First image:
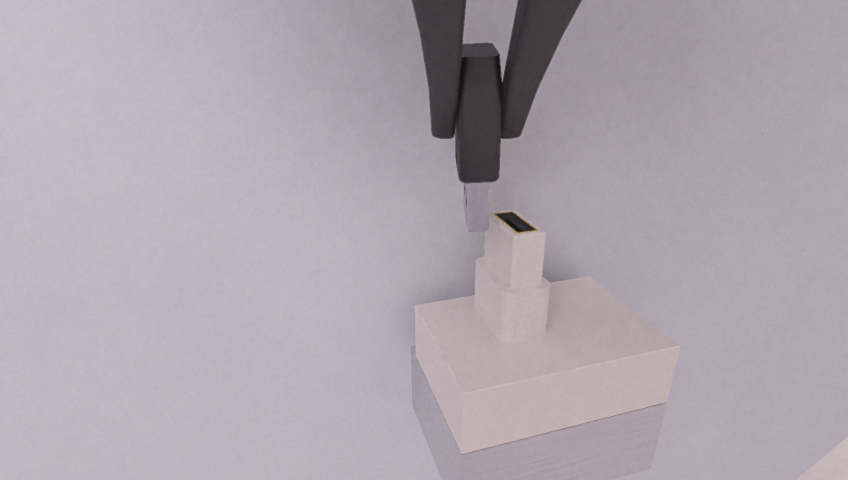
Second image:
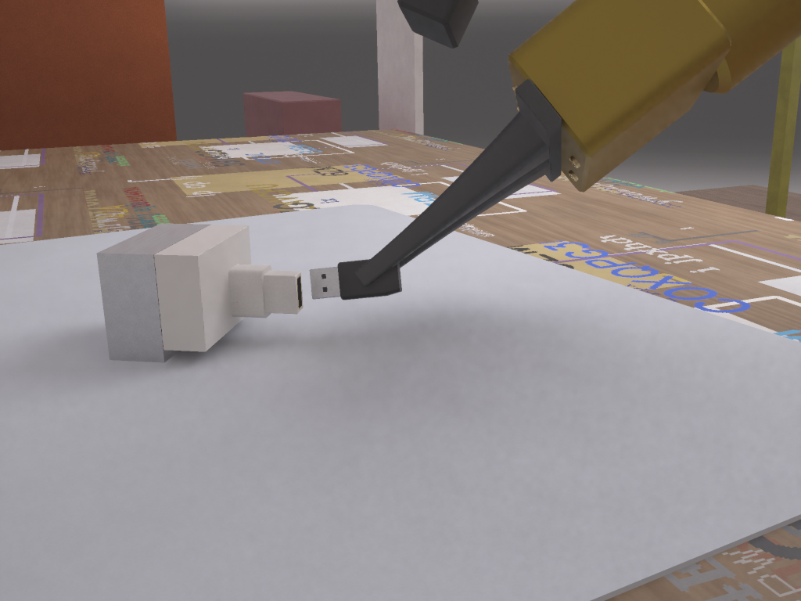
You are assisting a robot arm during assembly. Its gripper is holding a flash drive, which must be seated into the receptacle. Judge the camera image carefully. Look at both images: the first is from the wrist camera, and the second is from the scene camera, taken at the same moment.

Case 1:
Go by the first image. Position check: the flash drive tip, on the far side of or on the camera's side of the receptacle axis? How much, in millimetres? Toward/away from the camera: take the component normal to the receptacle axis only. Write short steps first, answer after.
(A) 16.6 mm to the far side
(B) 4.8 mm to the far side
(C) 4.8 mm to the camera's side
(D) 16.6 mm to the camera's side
The first image: leading end at (475, 218), receptacle at (514, 221)
The second image: leading end at (312, 284), receptacle at (299, 292)
Let g be the gap along the axis, d the offset away from the first image's camera, and s the offset to the right in the first image
s ≈ -8.8 mm
In the first image it looks 0.2 mm out along the axis: 0.93 g + 0.37 d + 0.01 s = 0.2
In the second image it looks -3.4 mm across the axis (down is positive): 0.99 d - 0.15 s = -3.4
Solving: g = 2.2 mm, d = -4.8 mm
Final answer: C
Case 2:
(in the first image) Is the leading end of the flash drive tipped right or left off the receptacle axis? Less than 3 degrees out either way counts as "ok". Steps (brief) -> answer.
Leading end at (475, 218)
30 mm back along its center line: (477, 81)
If it were straight, that would be at (480, 78)
The difference has a component of 2.2 px left
At about 5.13 px/mm, that's 2.2 / 5.13 = 0.4 mm
Its rear end leans asin(0.4 / 30) = 1° that way, so its leading end points right
Final answer: ok
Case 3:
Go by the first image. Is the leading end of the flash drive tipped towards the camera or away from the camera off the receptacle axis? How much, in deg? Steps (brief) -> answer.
Leading end at (475, 218)
30 mm back along its center line: (477, 81)
If it were straight, that would be at (480, 78)
The difference has a component of 2.5 px towards the camera
At about 0.62 px/mm, that's 2.5 / 0.62 = 4.0 mm
Its rear end leans asin(4.0 / 30) = 8° that way, so its leading end points away from the camera
Final answer: Away, 8 degrees
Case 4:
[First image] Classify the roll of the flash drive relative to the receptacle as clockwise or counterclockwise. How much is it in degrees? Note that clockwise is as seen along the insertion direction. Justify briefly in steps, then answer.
Across its leading end, its midline runs from (465, 218) to (485, 218)
Matched to the receptacle, that would run from (466, 220) to (484, 216)
So it's rolled about 17° clockwise
Final answer: Clockwise, 17 degrees
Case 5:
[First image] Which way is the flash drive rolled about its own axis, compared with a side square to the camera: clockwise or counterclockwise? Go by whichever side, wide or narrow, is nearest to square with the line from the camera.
Counterclockwise
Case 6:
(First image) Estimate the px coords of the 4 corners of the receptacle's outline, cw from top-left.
(494, 214), (512, 211), (536, 230), (517, 232)
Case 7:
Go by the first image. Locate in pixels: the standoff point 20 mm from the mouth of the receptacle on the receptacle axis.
(520, 135)
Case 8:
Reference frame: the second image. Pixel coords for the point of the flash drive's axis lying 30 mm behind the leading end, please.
(384, 276)
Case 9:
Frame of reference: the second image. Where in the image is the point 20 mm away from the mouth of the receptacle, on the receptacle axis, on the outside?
(348, 294)
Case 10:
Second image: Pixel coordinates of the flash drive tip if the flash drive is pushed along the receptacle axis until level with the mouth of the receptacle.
(306, 284)
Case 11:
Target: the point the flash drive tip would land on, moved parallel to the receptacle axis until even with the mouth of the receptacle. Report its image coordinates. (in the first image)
(475, 227)
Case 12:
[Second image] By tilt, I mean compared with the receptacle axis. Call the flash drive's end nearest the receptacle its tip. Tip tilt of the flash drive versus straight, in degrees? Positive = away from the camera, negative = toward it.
-2°
